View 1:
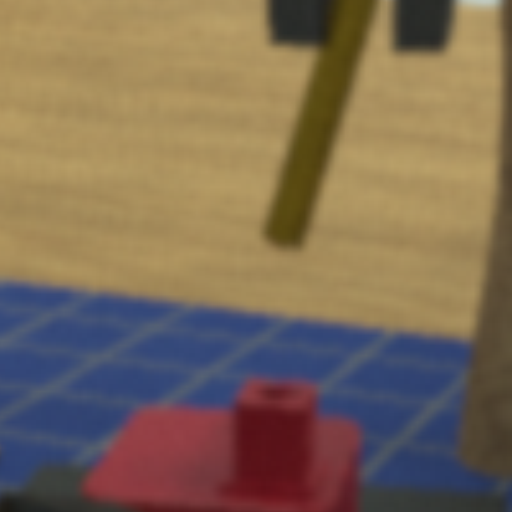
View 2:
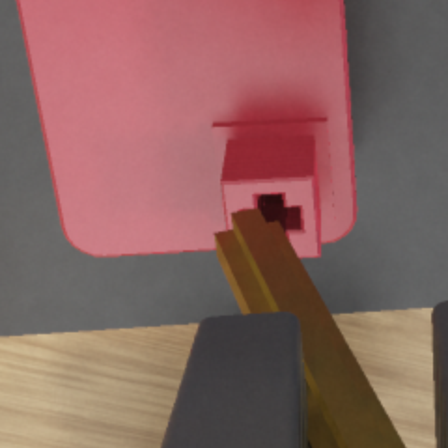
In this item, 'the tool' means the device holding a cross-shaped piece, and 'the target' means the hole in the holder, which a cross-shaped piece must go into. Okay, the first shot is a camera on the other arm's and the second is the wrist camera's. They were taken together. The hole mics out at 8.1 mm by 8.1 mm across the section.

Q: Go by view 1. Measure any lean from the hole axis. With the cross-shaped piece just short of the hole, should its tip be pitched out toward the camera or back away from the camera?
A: Out toward the camera
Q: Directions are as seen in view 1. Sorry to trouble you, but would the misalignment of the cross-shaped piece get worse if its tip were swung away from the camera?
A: Yes
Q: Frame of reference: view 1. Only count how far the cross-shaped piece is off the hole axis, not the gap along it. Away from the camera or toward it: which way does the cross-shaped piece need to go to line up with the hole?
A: toward
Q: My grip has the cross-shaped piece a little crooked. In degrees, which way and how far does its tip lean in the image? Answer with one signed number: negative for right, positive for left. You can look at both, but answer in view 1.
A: 15°
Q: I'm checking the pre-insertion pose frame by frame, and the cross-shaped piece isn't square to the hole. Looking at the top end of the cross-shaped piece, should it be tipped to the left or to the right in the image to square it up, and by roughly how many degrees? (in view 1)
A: To the left, about 15°
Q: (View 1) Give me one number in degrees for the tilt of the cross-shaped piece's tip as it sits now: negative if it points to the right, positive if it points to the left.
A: +15°
